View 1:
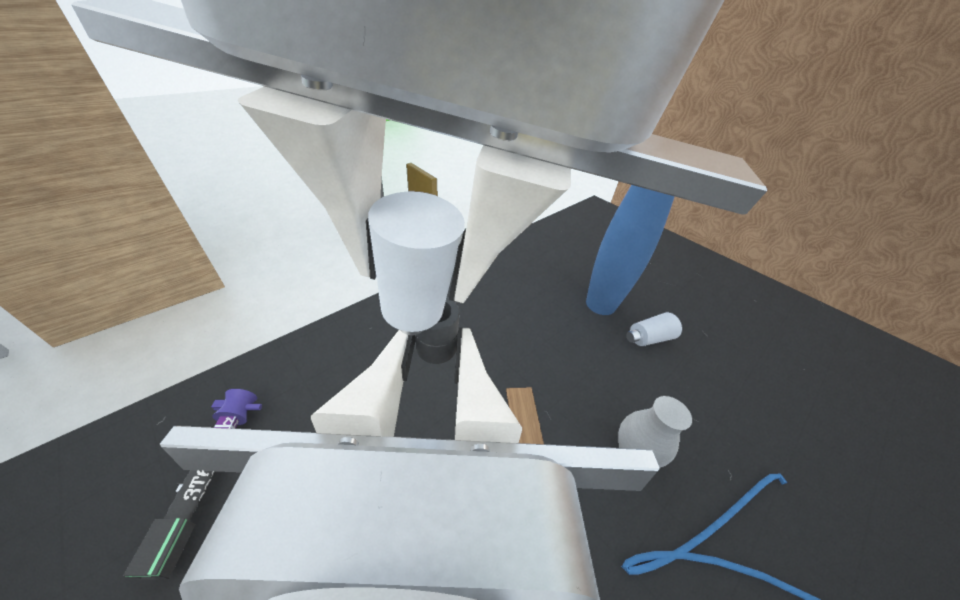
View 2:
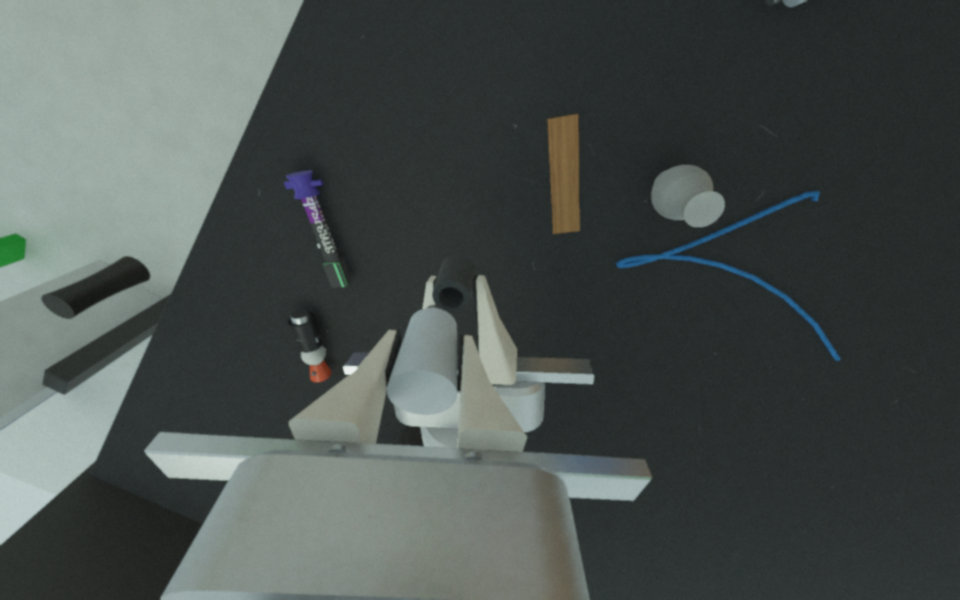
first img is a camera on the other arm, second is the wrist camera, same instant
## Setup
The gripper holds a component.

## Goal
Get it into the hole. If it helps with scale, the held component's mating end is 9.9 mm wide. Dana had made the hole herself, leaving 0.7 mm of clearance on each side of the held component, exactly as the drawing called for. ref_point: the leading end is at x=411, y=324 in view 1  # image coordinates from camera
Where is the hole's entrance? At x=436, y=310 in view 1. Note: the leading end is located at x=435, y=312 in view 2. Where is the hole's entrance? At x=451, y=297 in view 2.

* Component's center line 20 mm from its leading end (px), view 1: x=413, y=285
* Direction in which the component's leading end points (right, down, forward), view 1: [-0.17, 0.66, 0.73]
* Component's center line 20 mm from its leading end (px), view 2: x=430, y=343
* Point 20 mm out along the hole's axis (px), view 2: x=442, y=327
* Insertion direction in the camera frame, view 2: [0.10, -0.60, 0.80]
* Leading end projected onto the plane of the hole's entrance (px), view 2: x=435, y=311
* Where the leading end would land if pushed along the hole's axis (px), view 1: x=411, y=325

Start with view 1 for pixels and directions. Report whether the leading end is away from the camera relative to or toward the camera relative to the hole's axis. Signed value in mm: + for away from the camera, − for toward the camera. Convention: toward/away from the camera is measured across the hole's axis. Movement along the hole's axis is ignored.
-6

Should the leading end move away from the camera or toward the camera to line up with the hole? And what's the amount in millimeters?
Away, 6 mm

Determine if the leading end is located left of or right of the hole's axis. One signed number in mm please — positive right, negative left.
-9

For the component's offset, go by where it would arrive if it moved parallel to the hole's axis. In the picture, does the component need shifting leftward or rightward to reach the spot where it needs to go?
It needs shifting rightward.

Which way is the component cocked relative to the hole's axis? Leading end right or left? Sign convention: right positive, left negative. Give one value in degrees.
-5

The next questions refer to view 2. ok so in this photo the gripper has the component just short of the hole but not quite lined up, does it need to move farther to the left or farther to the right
farther to the right

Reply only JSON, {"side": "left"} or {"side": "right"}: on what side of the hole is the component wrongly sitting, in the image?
{"side": "left"}
